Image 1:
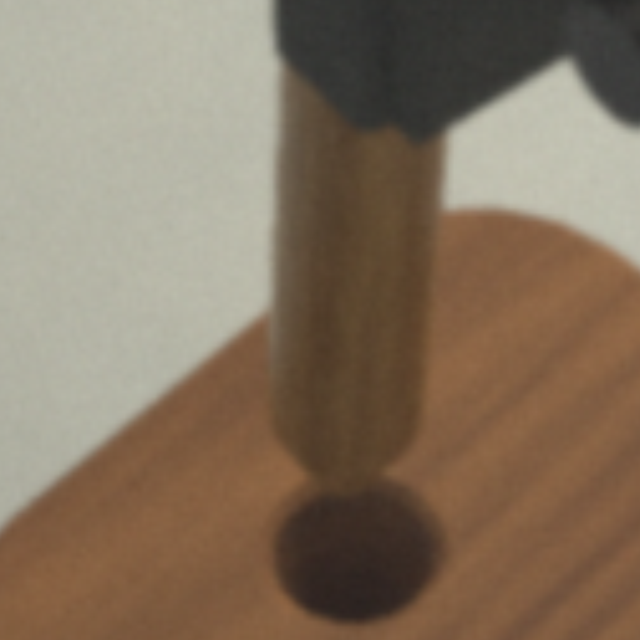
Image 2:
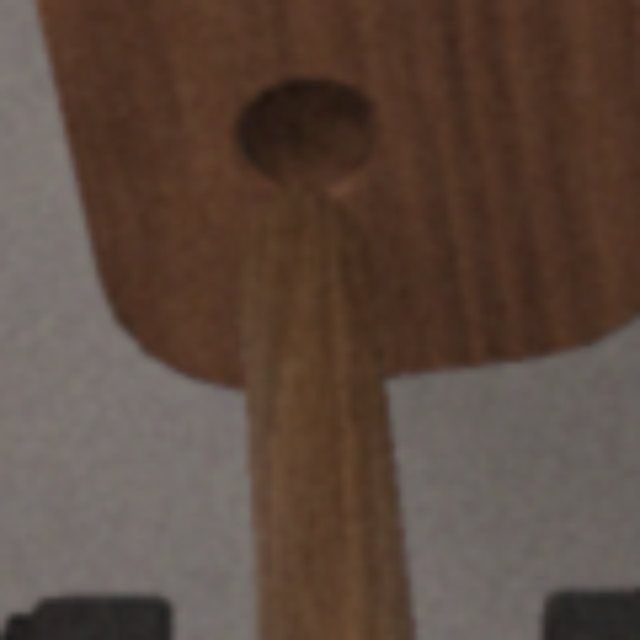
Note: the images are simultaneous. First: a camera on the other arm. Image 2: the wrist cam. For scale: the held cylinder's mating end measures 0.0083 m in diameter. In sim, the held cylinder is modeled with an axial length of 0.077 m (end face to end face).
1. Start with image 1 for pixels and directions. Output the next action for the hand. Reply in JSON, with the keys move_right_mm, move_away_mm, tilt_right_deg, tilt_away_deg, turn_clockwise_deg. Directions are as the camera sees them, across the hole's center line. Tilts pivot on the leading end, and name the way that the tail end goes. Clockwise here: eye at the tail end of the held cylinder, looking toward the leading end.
{"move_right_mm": 0.5, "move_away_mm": -0.5, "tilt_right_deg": -3, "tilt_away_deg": -1, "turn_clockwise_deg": 0}
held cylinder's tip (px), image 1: [342, 466]
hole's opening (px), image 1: [353, 548]
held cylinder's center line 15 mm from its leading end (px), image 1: [353, 285]
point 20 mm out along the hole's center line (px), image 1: [350, 321]
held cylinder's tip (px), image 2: [300, 206]
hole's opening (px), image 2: [308, 140]
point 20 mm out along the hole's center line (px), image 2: [319, 338]
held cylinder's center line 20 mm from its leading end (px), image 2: [317, 405]
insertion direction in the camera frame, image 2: [-0.04, -0.48, 0.87]
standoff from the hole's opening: 7 mm
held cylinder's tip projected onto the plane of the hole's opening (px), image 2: [297, 142]
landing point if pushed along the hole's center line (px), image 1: [343, 541]

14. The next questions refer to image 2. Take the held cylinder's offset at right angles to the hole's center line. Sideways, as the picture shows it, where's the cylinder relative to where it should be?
Too far left

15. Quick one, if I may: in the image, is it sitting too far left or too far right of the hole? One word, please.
left
